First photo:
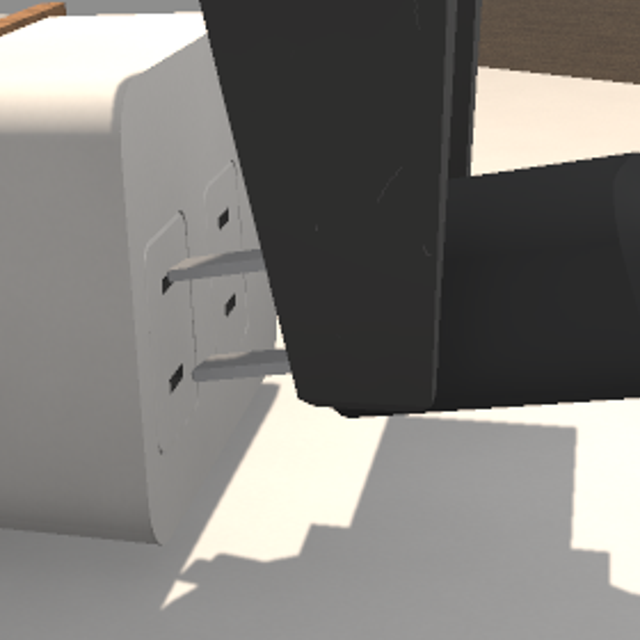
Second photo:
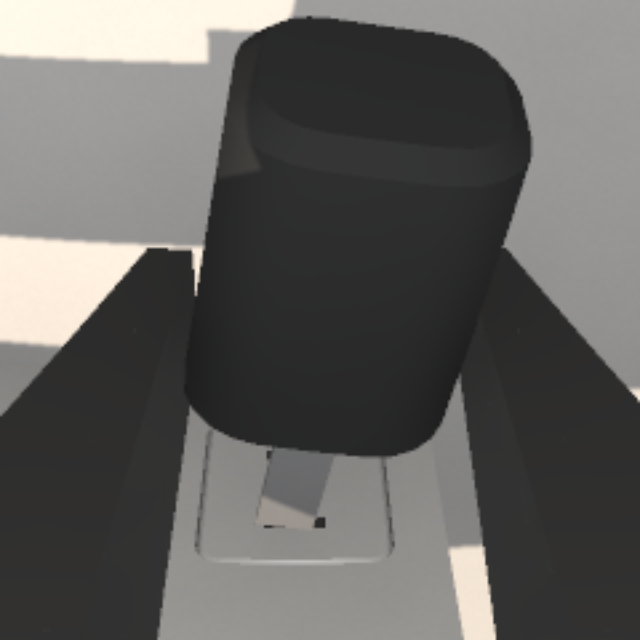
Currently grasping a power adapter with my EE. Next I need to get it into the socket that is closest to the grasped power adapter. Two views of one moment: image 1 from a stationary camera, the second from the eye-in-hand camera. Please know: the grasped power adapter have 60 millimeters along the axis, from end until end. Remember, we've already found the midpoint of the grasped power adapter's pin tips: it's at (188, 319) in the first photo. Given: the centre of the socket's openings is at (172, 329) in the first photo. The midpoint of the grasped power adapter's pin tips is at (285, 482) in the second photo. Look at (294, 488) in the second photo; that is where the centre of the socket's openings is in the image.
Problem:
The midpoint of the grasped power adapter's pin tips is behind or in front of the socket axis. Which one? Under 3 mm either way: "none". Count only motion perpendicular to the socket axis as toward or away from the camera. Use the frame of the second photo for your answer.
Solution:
none
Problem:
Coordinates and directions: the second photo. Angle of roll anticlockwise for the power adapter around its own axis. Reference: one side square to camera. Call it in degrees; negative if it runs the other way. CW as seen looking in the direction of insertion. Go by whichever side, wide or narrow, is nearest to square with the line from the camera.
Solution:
+8
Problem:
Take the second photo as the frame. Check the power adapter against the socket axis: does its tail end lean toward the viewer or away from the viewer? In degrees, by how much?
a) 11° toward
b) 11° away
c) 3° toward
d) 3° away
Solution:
a
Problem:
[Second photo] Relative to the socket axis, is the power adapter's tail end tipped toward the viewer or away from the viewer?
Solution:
toward
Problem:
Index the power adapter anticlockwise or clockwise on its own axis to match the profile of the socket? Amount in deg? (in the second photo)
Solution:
anticlockwise, 1°
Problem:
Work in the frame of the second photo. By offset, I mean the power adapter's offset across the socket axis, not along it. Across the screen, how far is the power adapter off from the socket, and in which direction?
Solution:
1 mm to the left
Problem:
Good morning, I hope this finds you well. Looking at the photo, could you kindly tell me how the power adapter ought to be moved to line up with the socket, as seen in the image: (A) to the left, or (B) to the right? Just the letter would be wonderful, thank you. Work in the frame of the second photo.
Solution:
B
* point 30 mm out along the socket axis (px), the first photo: (414, 341)
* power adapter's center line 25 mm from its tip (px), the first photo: (373, 299)
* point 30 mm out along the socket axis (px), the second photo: (291, 286)
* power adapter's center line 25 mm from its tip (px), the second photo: (321, 345)
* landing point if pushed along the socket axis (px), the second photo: (286, 493)
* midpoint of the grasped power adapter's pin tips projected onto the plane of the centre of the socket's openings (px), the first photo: (173, 318)
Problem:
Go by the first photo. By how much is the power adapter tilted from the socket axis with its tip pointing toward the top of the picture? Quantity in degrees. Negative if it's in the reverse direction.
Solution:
-8
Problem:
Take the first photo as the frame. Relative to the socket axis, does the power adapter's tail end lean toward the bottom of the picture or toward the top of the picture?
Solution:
up
